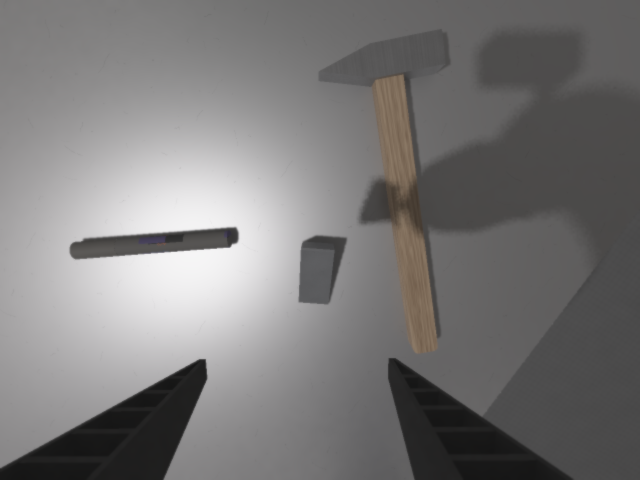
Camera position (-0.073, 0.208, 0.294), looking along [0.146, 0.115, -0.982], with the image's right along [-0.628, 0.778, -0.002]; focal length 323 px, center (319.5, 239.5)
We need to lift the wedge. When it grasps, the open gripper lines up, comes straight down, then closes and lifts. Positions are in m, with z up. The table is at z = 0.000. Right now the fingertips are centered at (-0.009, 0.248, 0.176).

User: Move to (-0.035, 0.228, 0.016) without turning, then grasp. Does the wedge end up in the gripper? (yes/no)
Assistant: no

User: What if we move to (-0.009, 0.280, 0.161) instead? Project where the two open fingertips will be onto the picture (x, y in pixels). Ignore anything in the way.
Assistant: (274, 390) and (434, 389)

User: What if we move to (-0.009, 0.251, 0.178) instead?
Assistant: (209, 376) and (394, 375)

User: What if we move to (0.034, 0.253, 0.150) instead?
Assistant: (183, 406) and (328, 405)

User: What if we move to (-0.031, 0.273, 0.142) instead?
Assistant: (295, 327) and (441, 326)

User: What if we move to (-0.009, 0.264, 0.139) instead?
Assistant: (255, 345) and (396, 344)

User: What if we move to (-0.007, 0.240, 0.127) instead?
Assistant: (223, 312) and (356, 311)

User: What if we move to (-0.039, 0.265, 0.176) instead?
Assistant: (286, 339) and (471, 338)

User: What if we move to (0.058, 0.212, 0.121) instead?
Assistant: (122, 361) and (246, 360)
